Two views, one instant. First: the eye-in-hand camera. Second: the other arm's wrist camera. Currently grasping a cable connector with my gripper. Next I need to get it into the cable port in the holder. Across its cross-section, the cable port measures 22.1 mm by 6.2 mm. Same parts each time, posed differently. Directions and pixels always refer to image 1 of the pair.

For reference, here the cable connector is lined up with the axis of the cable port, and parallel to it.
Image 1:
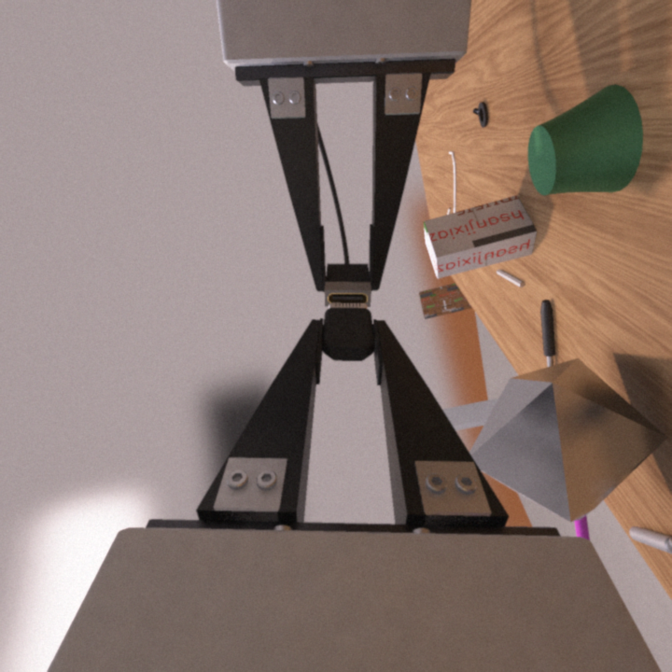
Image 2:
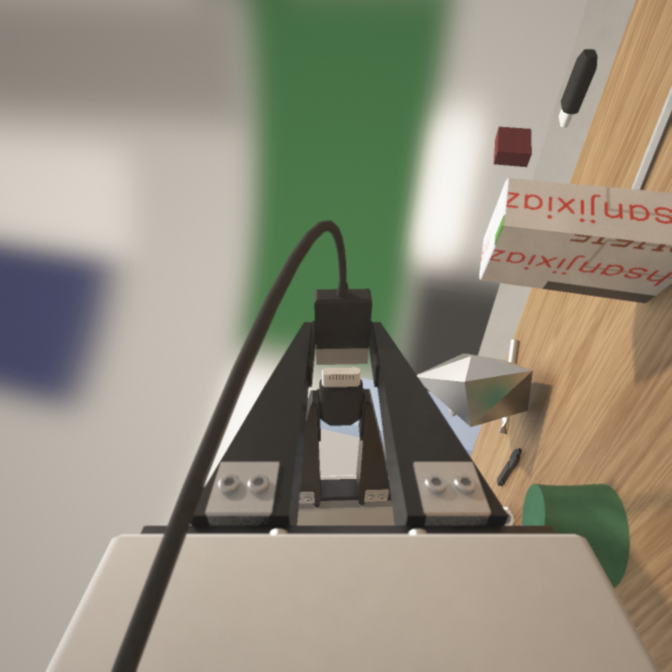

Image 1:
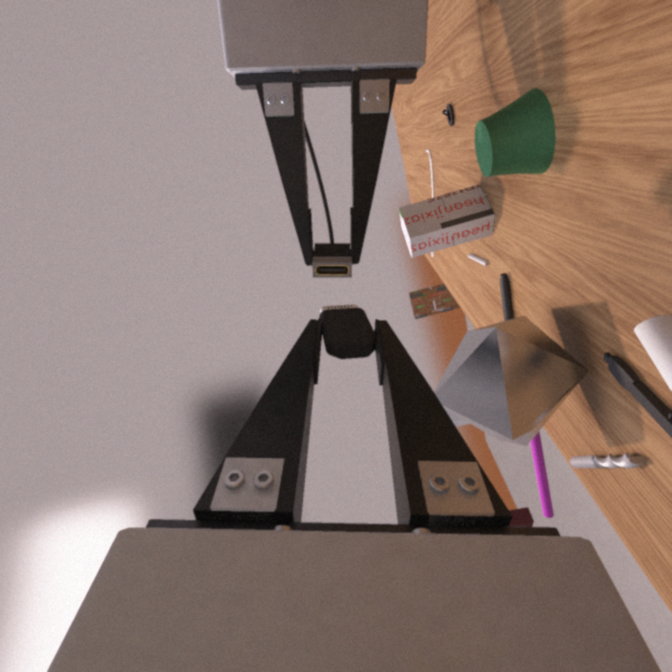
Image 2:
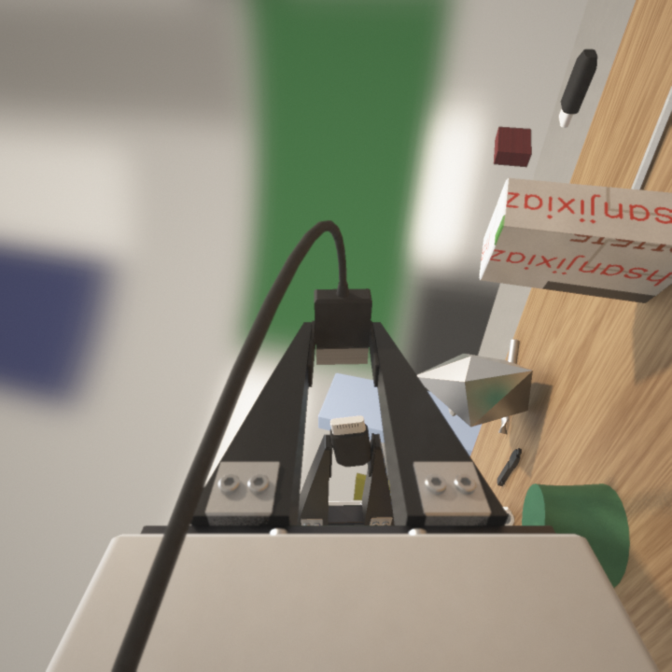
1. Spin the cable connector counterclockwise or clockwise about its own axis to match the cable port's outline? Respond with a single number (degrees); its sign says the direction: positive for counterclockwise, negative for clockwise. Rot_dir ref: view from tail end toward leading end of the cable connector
0
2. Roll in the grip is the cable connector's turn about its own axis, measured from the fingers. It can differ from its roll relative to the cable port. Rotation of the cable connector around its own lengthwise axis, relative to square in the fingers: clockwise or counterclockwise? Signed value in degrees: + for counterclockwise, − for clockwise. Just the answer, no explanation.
0

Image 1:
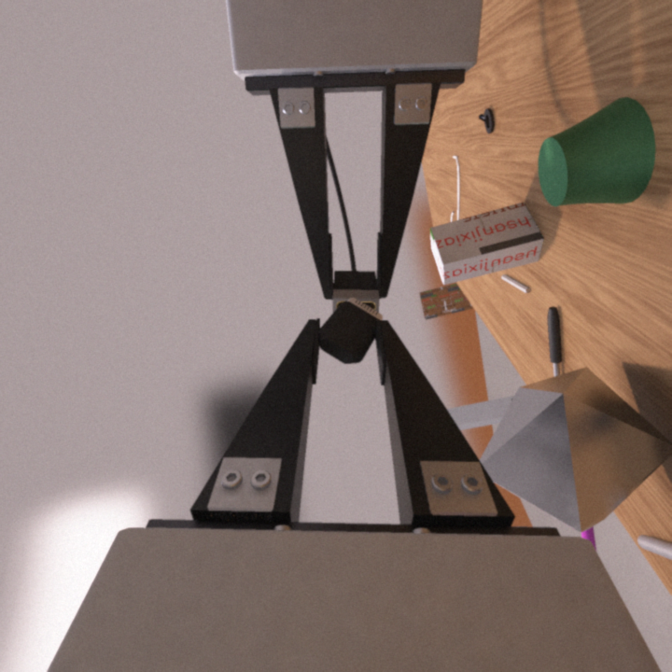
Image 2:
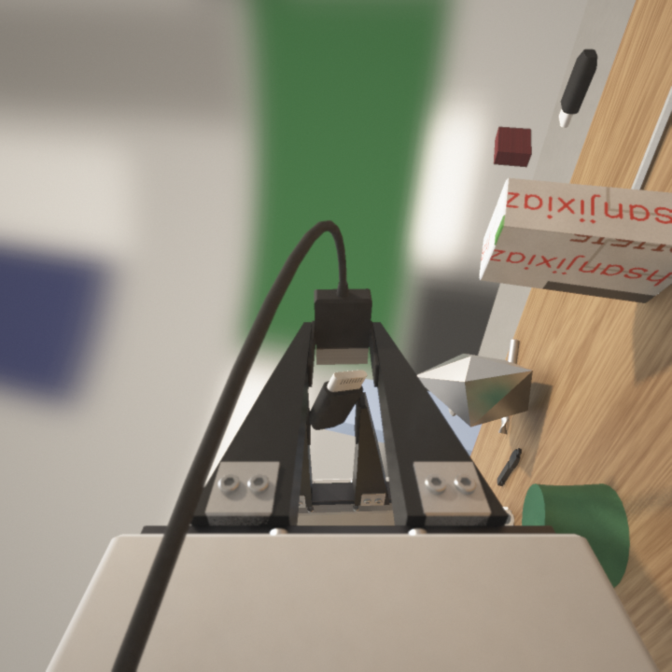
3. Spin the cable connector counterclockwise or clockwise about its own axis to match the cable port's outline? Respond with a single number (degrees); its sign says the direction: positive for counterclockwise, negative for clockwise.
24
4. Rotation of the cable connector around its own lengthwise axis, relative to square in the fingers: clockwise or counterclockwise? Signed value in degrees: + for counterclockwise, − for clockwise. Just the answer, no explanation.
-24

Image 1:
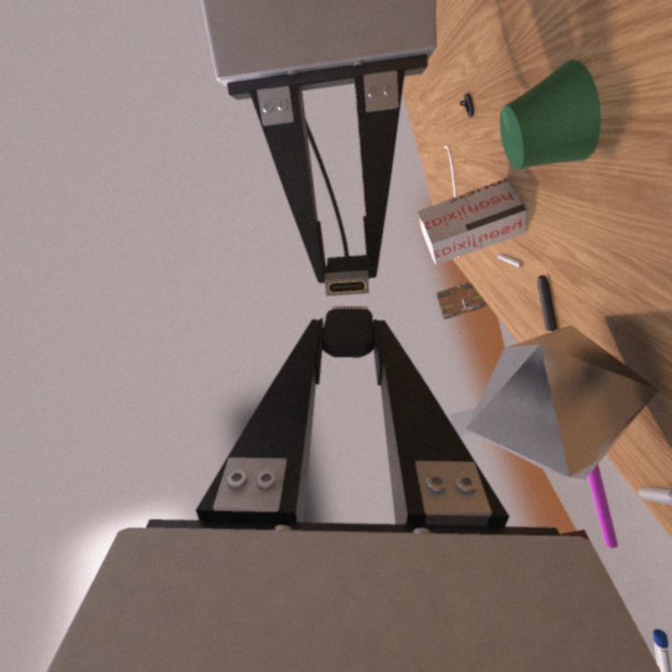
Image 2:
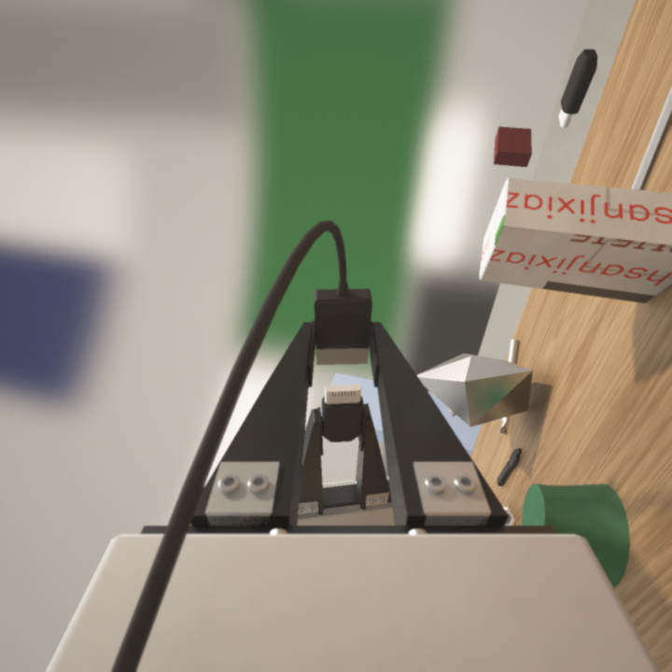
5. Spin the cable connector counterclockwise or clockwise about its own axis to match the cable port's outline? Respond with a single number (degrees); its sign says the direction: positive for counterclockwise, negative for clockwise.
3
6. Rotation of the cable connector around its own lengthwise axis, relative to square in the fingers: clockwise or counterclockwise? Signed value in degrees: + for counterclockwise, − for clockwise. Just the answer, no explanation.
2

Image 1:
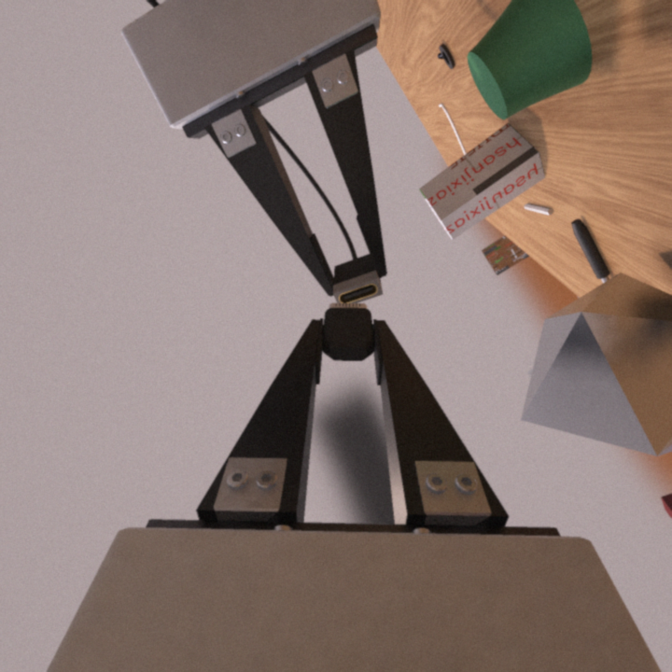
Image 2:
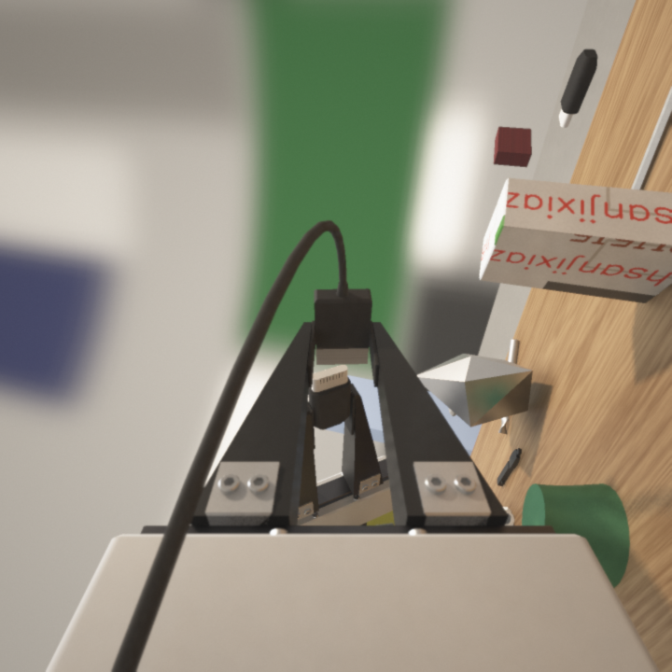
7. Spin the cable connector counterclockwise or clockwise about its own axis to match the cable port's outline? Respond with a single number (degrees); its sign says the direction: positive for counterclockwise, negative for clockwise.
22
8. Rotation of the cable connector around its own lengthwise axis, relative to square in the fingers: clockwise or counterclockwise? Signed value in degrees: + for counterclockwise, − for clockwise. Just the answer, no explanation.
0
